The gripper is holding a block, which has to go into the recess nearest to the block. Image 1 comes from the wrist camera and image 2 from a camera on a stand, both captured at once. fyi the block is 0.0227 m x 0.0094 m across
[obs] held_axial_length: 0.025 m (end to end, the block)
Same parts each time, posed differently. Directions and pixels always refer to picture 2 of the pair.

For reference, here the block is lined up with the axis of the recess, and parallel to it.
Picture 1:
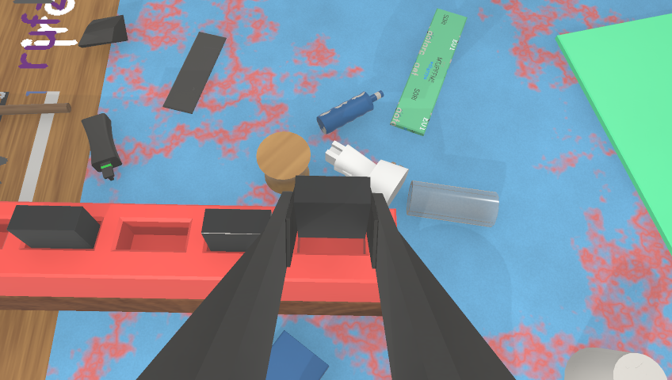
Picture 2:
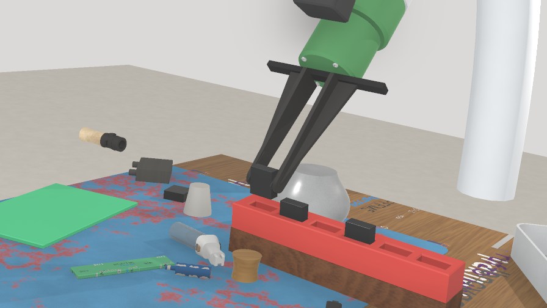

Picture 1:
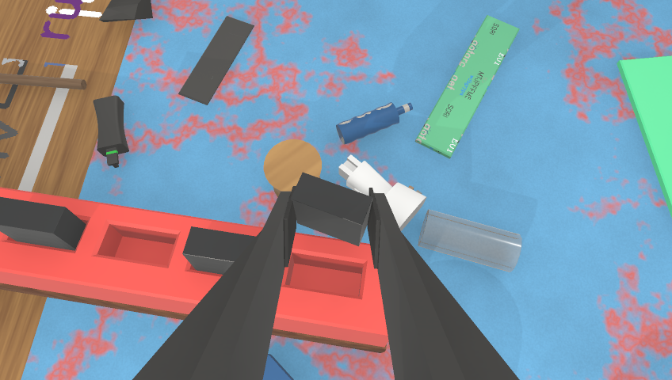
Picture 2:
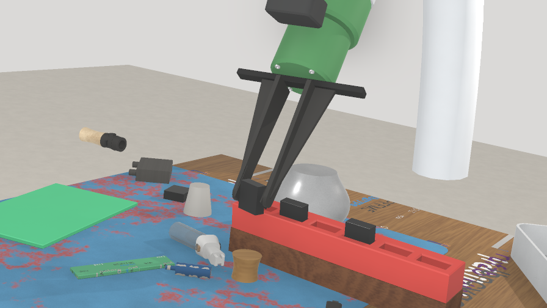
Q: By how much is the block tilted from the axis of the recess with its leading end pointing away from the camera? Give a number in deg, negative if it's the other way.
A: -4.7
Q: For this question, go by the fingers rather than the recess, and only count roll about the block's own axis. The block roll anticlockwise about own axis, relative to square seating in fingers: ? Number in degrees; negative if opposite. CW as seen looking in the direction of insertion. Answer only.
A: -20.5
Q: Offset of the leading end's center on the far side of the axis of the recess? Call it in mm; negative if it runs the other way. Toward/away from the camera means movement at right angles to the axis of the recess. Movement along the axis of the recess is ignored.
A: -14.4
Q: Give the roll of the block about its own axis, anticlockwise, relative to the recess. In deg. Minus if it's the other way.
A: -12.2

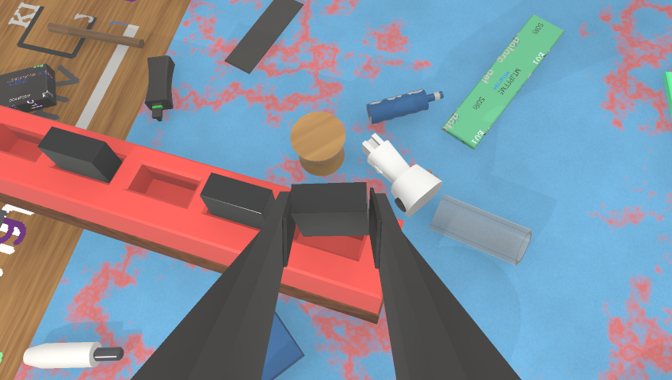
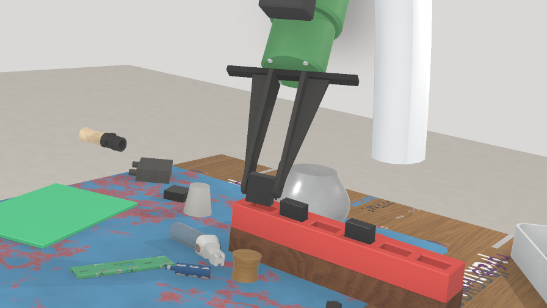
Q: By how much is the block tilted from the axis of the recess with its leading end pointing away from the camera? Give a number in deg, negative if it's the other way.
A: -3.7
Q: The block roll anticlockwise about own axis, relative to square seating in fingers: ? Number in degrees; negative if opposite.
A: 0.5
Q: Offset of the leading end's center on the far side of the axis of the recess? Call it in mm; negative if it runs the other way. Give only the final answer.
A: -1.3
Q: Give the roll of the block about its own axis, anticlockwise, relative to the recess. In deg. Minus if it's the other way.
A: 17.5

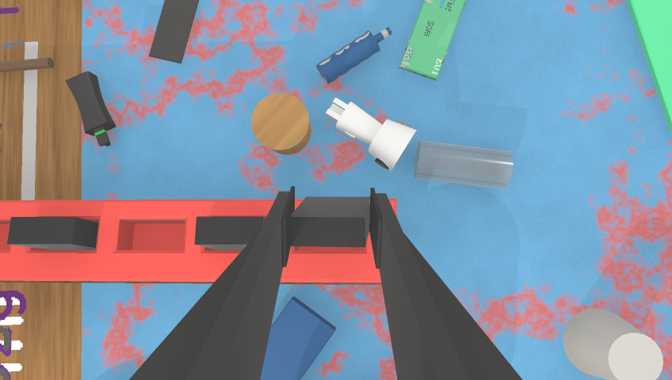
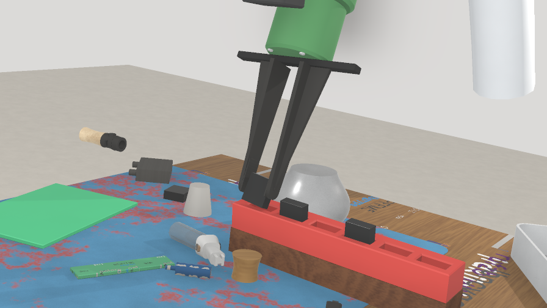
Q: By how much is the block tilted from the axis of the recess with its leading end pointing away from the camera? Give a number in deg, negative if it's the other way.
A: -17.6
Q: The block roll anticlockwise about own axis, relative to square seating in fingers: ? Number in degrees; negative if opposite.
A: 3.4
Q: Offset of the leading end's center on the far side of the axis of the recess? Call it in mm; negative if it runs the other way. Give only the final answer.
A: -4.6
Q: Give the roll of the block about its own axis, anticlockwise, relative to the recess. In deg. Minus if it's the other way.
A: 0.0
